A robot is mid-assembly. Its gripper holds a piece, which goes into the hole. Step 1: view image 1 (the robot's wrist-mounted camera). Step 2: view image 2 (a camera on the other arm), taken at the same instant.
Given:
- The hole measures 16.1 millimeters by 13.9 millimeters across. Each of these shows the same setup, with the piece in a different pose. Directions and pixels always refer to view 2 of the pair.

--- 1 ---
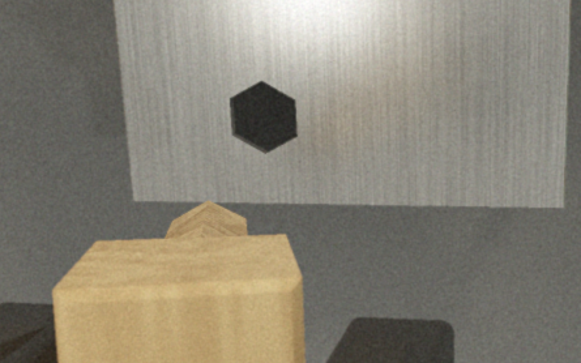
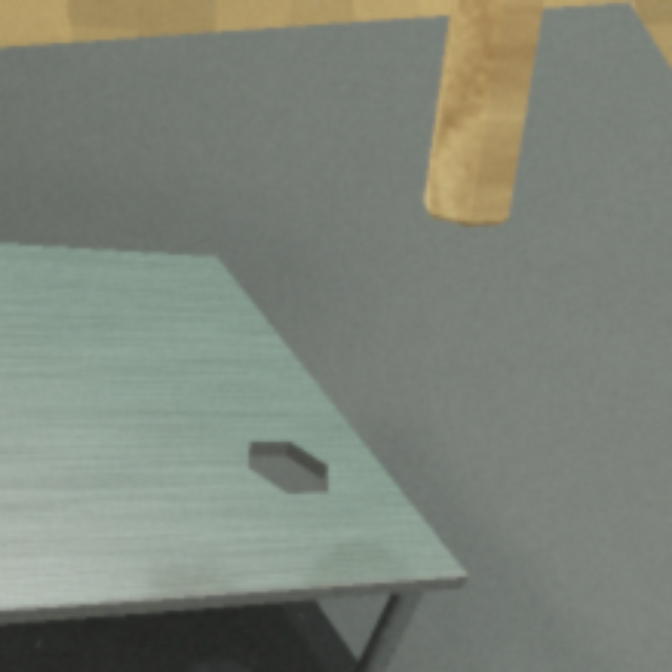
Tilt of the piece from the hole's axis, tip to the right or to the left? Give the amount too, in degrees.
15° right

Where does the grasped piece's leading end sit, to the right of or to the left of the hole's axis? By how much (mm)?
10.7 mm right

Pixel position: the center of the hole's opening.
(288, 466)

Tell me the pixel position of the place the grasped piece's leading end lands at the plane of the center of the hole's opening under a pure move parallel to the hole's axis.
(358, 464)

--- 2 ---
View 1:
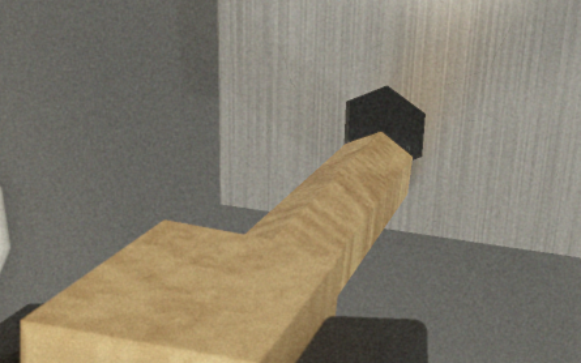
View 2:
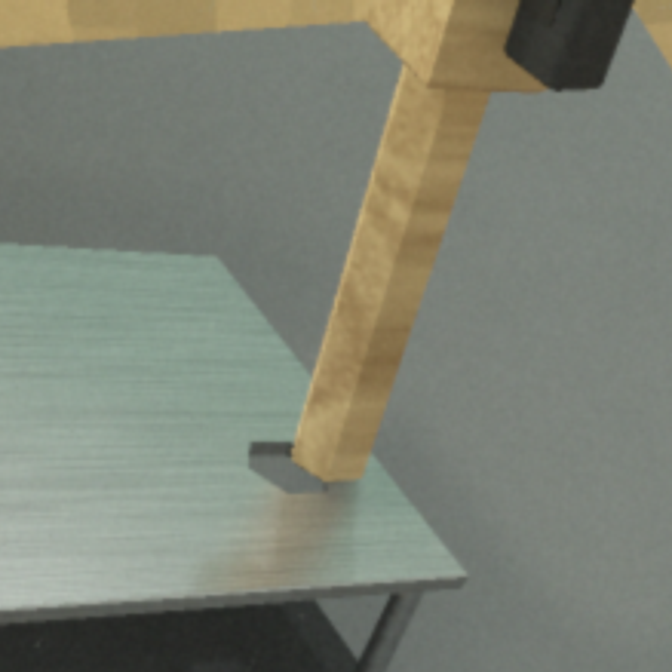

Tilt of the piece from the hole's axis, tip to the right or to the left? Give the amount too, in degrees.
4° right

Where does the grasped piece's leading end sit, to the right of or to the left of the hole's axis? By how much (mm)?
5.6 mm right

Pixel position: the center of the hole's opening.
(288, 466)

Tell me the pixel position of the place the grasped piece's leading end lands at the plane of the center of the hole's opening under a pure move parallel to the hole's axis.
(324, 468)

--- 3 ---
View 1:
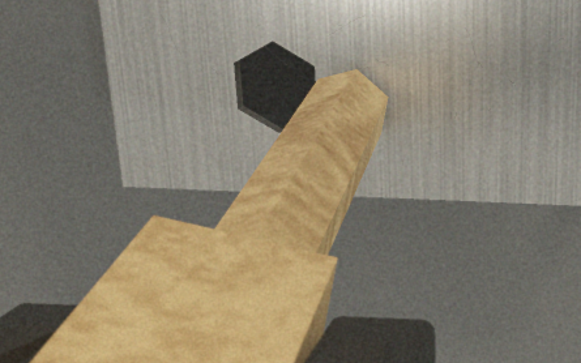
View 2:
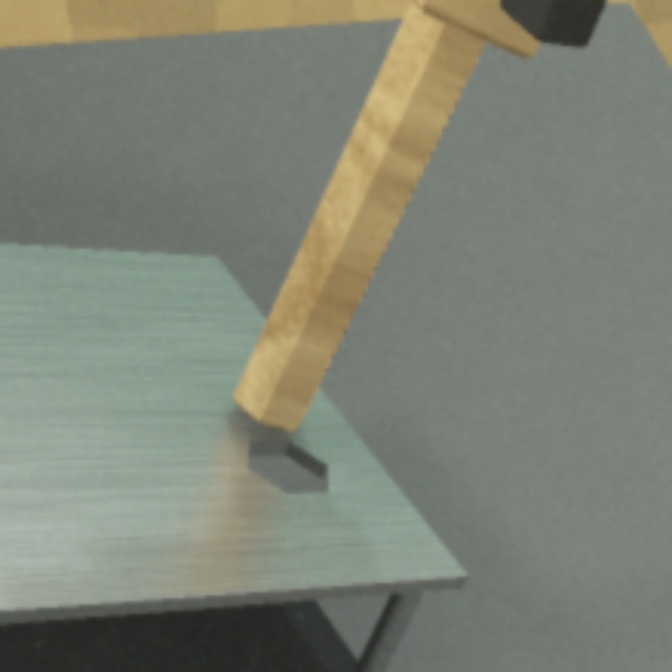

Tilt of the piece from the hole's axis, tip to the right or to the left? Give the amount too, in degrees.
5° left

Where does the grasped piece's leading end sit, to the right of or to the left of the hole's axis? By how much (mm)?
6.8 mm left

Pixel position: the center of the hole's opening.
(288, 466)

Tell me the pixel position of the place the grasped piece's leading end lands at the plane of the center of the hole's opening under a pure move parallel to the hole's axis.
(263, 418)

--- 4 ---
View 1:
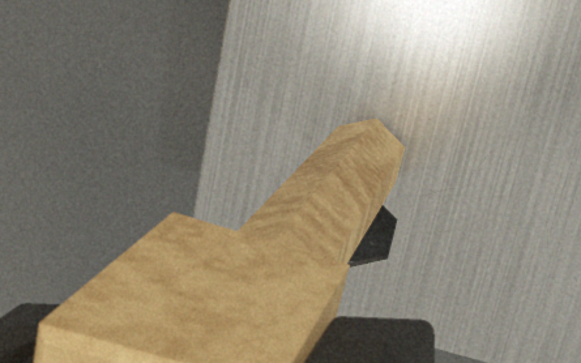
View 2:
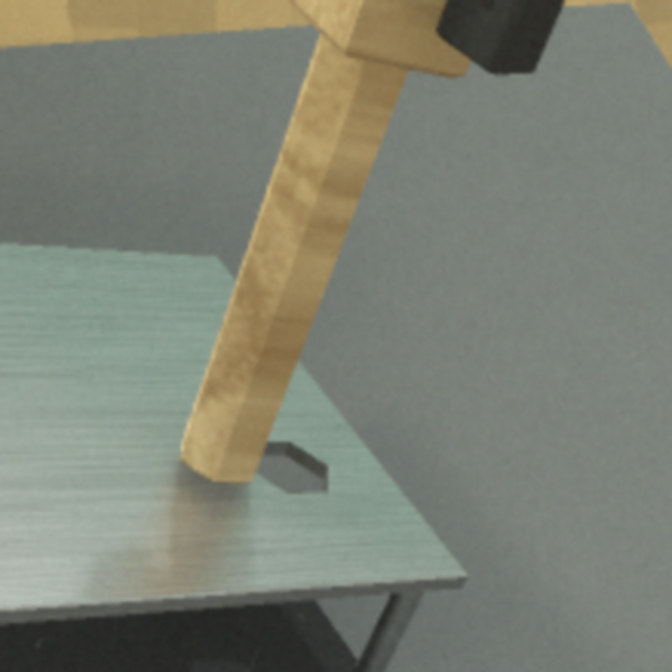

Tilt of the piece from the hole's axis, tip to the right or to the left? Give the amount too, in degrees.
0°

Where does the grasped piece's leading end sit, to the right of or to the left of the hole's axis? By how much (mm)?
11.3 mm left

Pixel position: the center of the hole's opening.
(288, 466)

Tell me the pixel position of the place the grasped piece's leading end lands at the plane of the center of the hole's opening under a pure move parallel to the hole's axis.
(213, 470)
